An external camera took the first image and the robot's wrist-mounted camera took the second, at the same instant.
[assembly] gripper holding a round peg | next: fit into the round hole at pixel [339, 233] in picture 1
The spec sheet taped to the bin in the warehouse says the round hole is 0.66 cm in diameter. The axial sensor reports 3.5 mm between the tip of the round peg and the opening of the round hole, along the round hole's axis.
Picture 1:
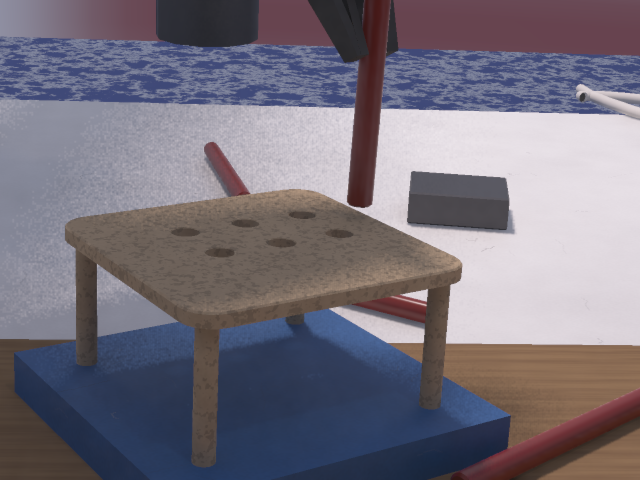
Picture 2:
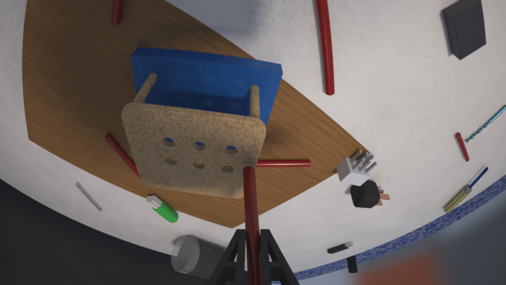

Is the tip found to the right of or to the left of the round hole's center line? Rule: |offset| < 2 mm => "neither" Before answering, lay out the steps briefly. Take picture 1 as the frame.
Tip at [359, 205], round hole at [339, 233]
Gap along the axis ≈ 3.5 mm
Pushed straight in, it lands at [358, 218]
Its miss has a component of 18.4 px to the right
Scale that way ≈ 4.2 px/mm
Offset = 18.4 / 4.2 = 4.4 mm
Answer: Right
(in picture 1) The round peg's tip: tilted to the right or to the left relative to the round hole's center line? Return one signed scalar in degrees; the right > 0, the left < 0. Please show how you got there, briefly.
Tip at [359, 205]
30 mm back along its center line: [370, 82]
If it were straight, that would be at [366, 83]
The difference has a component of 3.4 px to the right
At about 4.25 px/mm, that's 3.4 / 4.25 = 0.8 mm
Its tail end leans asin(0.8 / 30) = 2° that way, so its tip points to the left
Answer: -2
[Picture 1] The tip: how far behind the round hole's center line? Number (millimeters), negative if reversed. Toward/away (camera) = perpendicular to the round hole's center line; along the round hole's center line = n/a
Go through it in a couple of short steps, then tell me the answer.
Picture 1: tip at [359, 205], round hole at [339, 233]
Picture 2: tip at [248, 168], round hole at [227, 169]
Let g be the gap along the axis, d the offset away from picture 1's camera, and s the offset to the right in picture 1
s ≈ 4.4 mm
In picture 1 it looks 7.0 mm out along the axis: 0.95 g + 0.31 d = 7.0
In picture 2 it looks -1.1 mm out along the axis: 0.81 g - 0.46 d + 0.37 s = -1.1
Solving: g = 3.5 mm, d = 12.0 mm
Answer: 12.0
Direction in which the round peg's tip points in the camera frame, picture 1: [-0.08, 0.96, 0.26]
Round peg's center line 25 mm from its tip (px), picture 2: [251, 211]
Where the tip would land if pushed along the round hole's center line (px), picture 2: [248, 163]
